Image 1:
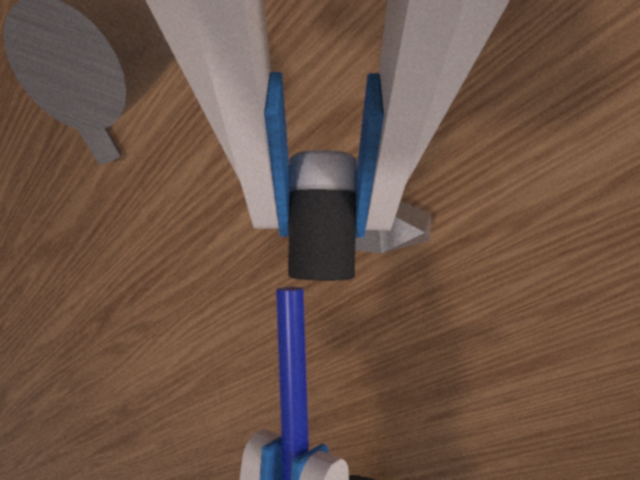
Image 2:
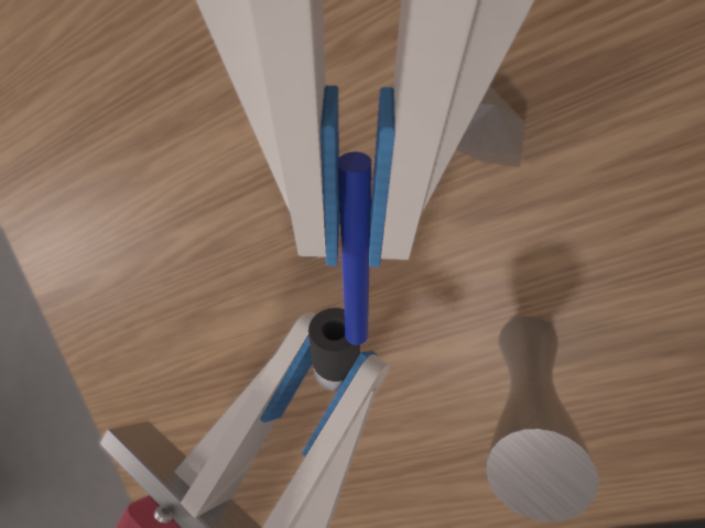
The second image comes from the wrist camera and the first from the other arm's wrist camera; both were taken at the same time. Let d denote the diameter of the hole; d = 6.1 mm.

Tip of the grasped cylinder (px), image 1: (289, 288)
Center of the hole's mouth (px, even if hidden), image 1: (321, 277)
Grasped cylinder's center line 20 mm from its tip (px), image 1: (293, 387)
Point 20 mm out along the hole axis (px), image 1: (319, 378)
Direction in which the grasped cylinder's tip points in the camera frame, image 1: [-0.03, -1.00, -0.04]
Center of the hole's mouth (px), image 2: (334, 329)
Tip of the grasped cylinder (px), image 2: (356, 335)
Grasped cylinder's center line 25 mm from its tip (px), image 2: (355, 268)
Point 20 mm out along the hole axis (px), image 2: (331, 282)
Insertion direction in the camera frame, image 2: [0.00, 0.61, 0.79]
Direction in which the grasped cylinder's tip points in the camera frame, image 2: [0.02, 0.65, 0.76]
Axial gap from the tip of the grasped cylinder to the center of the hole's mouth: 2.4 mm
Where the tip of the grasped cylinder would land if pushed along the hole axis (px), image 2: (356, 340)
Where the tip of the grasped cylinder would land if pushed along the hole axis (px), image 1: (290, 276)

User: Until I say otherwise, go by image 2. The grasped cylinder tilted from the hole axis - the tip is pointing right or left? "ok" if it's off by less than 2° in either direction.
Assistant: ok

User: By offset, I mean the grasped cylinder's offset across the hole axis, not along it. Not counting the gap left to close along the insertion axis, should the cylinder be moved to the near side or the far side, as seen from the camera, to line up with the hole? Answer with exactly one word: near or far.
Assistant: far

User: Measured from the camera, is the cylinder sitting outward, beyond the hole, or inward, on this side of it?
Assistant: Inward

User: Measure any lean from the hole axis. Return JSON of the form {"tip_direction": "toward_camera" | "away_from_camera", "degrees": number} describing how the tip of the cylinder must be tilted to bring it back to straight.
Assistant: {"tip_direction": "away_from_camera", "degrees": 3}
